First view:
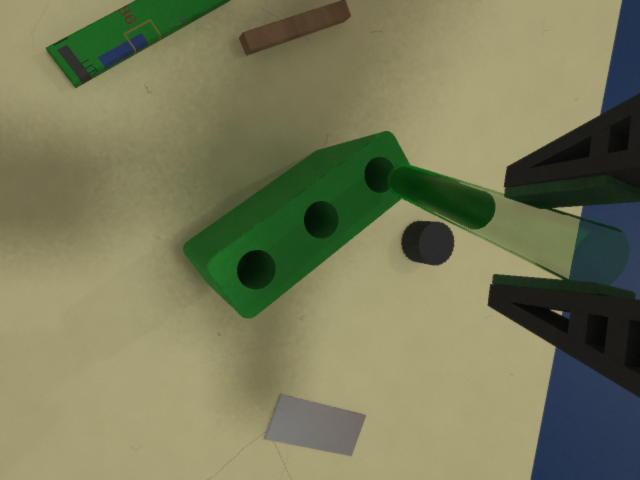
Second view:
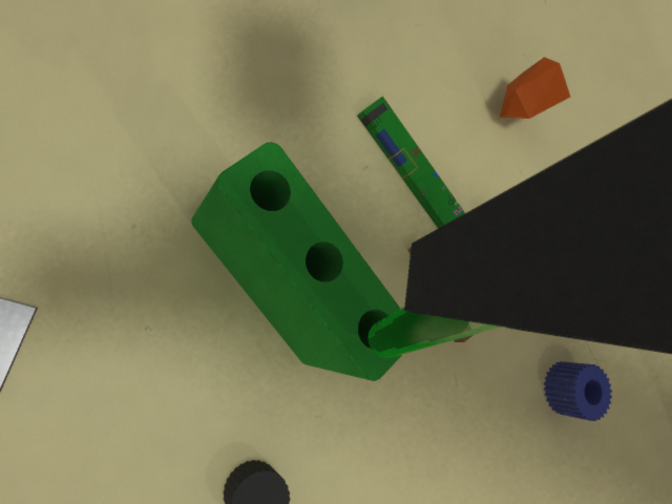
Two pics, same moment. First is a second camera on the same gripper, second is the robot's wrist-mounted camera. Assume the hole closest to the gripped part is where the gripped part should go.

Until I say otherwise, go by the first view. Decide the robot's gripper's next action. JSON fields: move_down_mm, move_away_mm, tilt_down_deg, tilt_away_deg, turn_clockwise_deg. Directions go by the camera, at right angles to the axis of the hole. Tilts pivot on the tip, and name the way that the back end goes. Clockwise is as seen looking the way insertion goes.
{"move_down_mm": -2.5, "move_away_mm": -2.5, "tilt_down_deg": -11, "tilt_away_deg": 11, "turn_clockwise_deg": 0}
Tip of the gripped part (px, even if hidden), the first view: x=401, y=179
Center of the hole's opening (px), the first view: x=380, y=174
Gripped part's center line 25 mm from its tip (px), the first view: x=435, y=193
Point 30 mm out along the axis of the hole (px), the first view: x=431, y=169
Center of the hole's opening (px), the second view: x=375, y=329
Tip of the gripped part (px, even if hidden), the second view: x=385, y=339
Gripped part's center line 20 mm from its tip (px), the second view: x=406, y=330
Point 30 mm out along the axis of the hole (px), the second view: x=428, y=330
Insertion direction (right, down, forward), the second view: [-0.41, 0.13, 0.90]
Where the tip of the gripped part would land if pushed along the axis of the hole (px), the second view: x=370, y=338
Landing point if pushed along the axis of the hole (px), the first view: x=386, y=181
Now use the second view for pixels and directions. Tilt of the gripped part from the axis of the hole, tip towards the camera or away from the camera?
Away
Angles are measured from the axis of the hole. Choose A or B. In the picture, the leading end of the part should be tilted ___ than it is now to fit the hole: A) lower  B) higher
B
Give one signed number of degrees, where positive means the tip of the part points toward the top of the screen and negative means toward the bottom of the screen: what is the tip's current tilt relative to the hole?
-8.0
